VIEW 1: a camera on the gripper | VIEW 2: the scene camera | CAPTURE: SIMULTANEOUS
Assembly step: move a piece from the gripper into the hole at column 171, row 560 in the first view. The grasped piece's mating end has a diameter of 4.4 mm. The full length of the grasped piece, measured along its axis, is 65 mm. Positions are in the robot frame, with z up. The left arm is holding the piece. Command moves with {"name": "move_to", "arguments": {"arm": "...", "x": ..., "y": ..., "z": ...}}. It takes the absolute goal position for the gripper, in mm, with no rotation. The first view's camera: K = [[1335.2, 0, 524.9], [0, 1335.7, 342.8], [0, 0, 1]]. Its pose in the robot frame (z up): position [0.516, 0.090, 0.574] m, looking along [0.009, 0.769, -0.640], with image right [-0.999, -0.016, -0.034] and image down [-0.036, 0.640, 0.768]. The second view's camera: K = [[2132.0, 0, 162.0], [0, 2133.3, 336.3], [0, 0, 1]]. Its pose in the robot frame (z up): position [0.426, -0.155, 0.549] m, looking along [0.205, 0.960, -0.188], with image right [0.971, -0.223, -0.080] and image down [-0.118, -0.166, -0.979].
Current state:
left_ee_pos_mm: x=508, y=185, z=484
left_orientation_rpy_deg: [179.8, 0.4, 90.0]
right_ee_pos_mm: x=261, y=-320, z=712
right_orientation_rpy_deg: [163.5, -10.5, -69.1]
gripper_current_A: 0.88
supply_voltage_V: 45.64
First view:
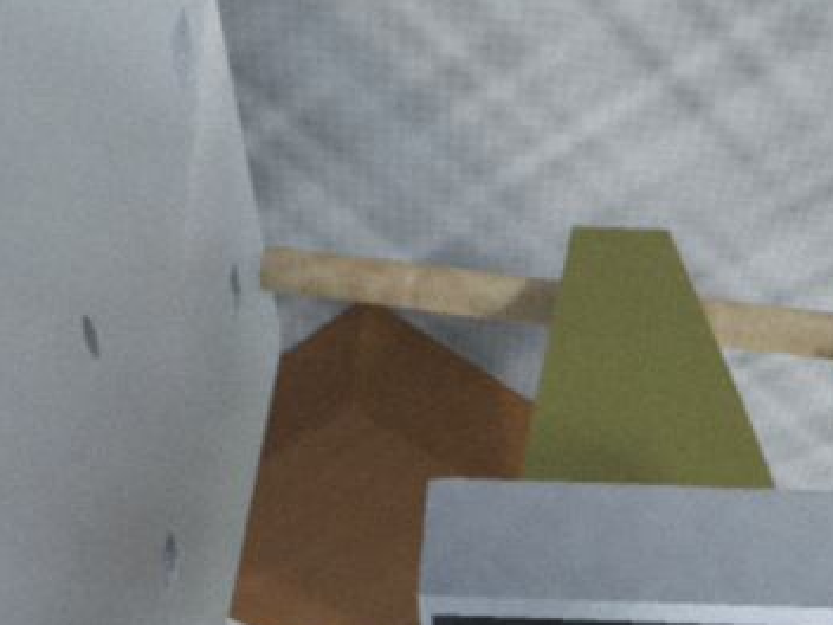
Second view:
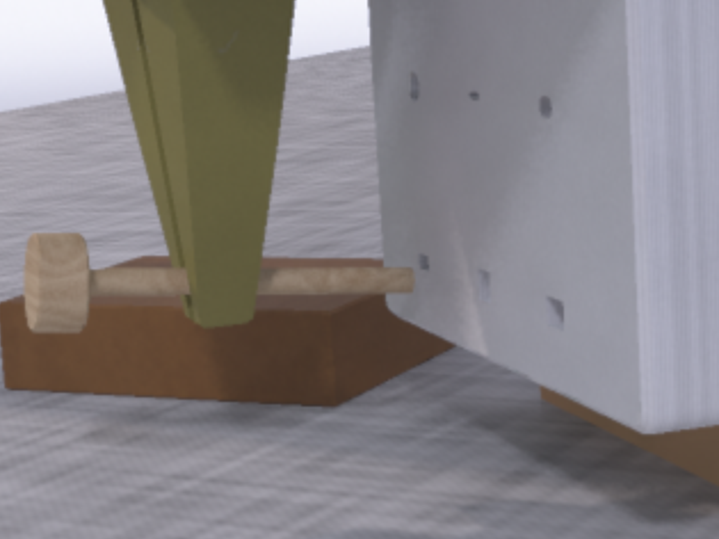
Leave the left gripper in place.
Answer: {"name": "move_to", "arguments": {"arm": "left", "x": 508, "y": 185, "z": 484}}

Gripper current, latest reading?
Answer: 0.88 A
